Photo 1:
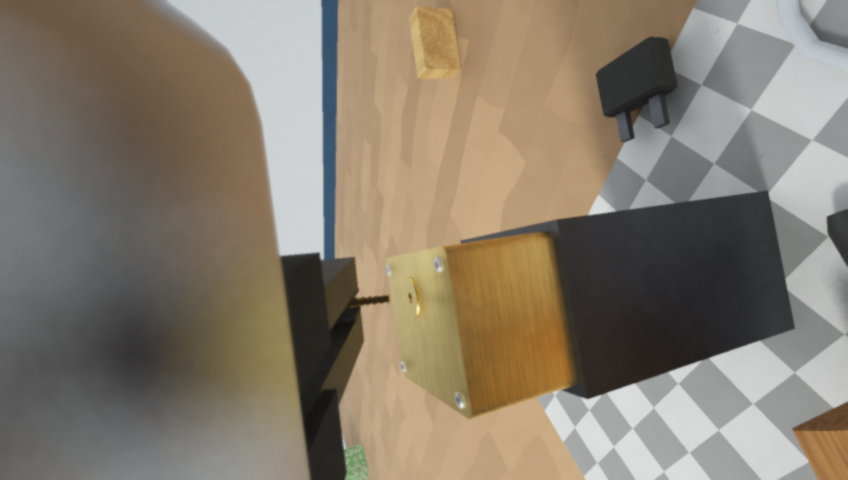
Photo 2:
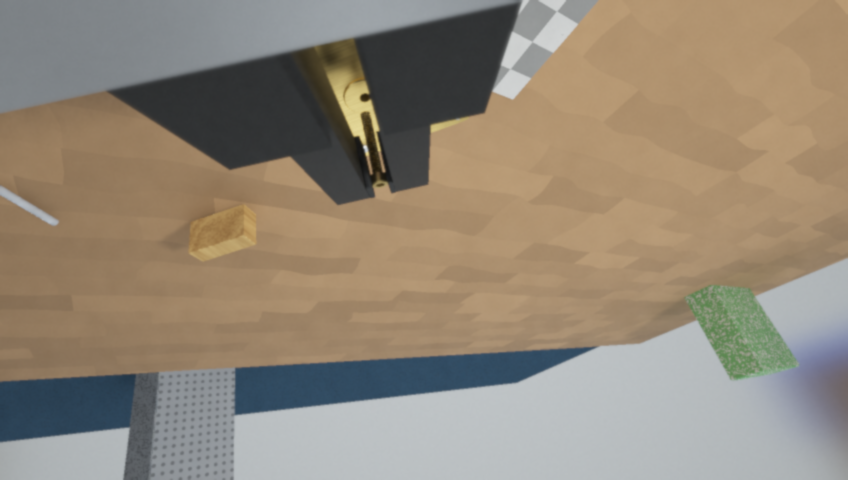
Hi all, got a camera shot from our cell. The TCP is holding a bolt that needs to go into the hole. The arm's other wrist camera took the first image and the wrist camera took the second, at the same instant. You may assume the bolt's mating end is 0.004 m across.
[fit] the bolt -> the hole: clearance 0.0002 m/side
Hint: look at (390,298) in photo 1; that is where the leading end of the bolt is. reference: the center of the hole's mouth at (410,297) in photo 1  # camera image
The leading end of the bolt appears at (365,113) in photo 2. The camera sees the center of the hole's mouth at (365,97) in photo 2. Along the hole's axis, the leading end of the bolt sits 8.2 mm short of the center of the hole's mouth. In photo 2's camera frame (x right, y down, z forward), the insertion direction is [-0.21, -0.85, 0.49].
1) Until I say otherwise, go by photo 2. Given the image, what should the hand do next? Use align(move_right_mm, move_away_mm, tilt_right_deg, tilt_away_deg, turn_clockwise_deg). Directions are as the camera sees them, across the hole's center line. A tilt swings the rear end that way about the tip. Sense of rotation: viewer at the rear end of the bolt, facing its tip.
align(1.1, -0.1, 0, -17, 0)
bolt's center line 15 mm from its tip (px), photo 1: (350,302)
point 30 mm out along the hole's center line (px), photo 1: (333,312)
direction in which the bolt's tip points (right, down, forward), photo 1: [0.99, -0.09, 0.09]
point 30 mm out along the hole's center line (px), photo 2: (377,157)
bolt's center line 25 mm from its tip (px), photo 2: (378,176)
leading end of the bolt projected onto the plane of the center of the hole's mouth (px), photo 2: (362,98)
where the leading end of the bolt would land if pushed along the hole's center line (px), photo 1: (410,294)
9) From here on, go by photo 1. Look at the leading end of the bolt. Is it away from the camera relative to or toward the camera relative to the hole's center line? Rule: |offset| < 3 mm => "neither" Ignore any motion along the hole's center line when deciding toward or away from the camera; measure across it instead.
neither
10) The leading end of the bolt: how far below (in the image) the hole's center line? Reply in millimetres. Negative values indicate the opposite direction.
-1.1
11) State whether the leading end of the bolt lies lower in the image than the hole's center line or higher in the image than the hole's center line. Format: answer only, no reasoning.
higher
